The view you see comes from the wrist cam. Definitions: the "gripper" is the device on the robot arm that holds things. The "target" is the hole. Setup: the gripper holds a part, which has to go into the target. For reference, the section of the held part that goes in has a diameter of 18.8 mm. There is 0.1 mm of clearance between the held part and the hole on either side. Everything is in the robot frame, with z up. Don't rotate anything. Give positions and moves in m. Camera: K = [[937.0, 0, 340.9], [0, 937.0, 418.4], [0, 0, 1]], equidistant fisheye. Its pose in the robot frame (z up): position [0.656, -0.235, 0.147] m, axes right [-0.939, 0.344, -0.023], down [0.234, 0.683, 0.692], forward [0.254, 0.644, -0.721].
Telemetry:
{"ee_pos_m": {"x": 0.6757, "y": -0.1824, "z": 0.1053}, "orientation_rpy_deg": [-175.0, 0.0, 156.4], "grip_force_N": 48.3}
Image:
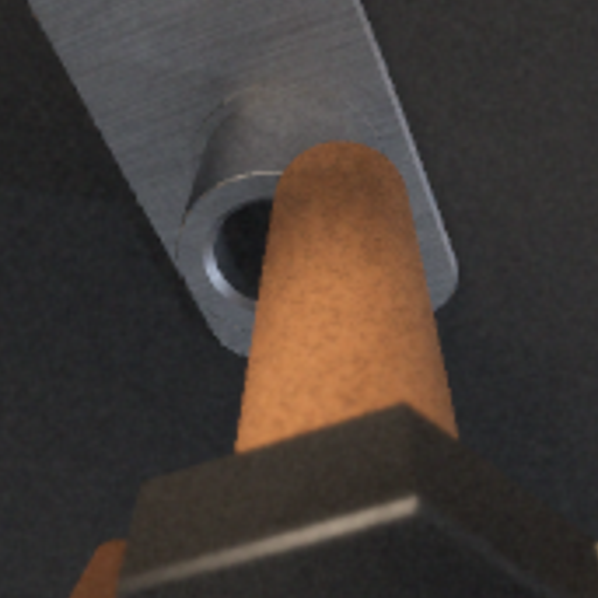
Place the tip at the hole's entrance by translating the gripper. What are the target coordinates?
{"x": 0.6890, "y": -0.1750, "z": 0.1020}
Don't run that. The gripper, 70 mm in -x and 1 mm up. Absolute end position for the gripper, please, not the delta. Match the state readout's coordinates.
{"x": 0.6057, "y": -0.1824, "z": 0.1063}
